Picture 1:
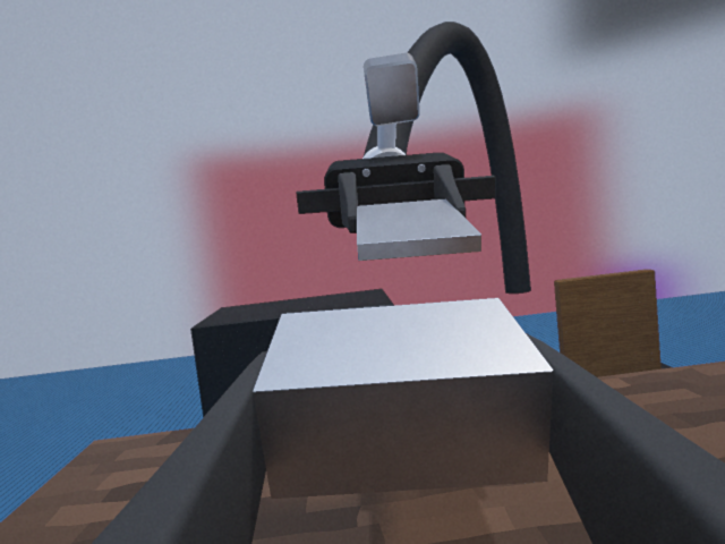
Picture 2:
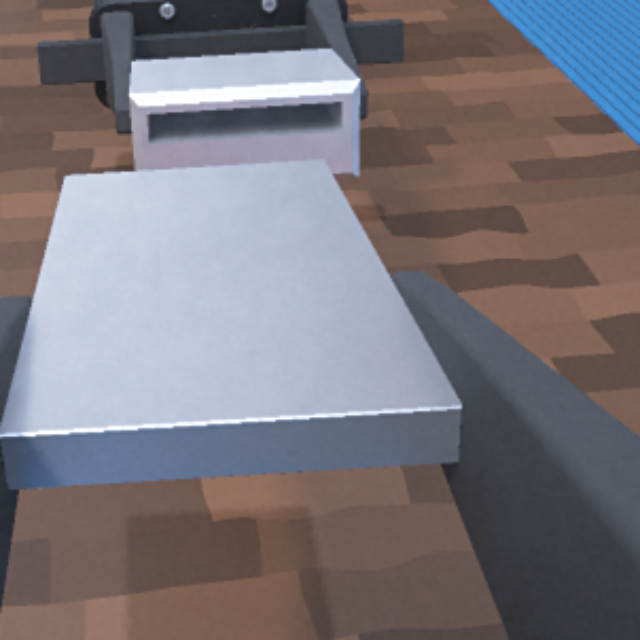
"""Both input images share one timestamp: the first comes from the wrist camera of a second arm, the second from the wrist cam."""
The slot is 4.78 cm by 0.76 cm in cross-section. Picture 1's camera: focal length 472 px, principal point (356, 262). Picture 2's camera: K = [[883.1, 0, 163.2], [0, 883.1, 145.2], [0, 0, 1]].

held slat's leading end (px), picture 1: (419, 247)
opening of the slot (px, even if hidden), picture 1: (392, 331)
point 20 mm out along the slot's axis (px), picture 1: (387, 302)
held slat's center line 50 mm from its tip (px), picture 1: (406, 219)
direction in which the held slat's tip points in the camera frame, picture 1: [0.00, 0.30, -0.95]
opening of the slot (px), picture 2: (245, 122)
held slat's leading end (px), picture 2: (195, 184)
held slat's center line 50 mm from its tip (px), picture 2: (214, 323)
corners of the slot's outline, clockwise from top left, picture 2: (146, 114), (342, 101), (342, 131), (148, 143)
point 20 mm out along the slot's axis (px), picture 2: (254, 148)
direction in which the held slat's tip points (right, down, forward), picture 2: [-0.02, -0.32, 0.95]
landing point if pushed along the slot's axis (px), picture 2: (184, 101)
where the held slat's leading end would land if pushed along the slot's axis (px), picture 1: (445, 305)
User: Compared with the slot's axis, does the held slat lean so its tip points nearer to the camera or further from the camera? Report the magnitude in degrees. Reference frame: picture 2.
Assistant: 0 deg
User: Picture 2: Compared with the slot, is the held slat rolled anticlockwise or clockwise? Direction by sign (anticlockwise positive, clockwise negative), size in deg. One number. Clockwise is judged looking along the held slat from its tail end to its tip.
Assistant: 0
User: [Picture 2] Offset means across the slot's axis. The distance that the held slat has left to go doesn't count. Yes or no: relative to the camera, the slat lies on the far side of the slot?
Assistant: No
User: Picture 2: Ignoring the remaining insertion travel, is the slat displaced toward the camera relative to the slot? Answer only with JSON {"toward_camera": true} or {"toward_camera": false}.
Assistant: {"toward_camera": true}
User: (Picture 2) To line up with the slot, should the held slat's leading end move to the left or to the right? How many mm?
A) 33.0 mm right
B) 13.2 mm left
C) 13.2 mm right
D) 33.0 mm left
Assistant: C
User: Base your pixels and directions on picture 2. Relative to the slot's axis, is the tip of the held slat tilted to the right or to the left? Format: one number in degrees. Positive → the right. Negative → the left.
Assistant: 0
